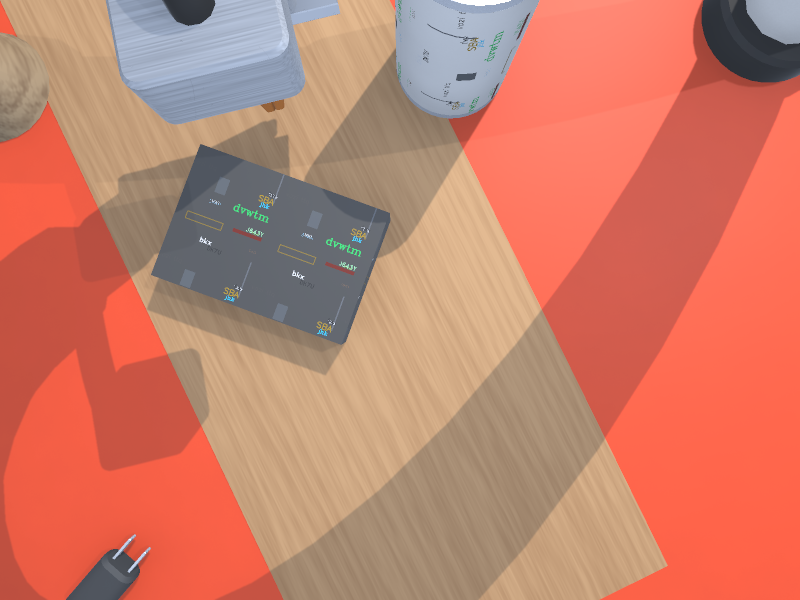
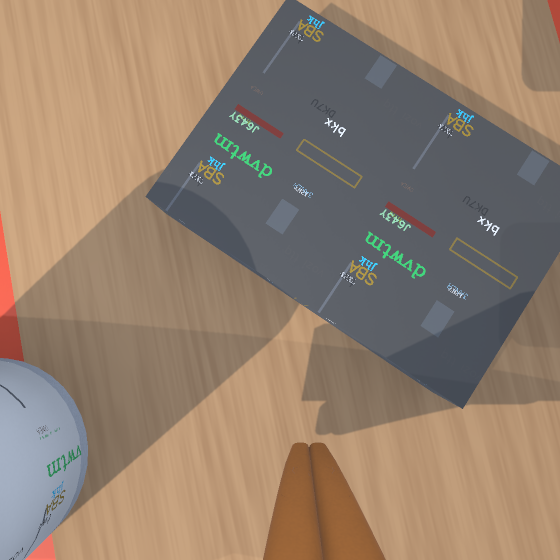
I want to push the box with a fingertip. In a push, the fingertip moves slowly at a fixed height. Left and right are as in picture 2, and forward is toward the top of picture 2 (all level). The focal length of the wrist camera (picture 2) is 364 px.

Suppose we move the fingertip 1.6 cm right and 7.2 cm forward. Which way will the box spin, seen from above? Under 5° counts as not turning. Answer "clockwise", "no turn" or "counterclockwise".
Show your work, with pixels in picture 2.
The push goes from (308, 453) to (351, 250).
In picture 2, it goes mostly up.
The center of mass is at (363, 203).
The push's line passes through the center of mass.
Pushing up, through the center of mass, slides it with almost no turn.
Answer: no turn
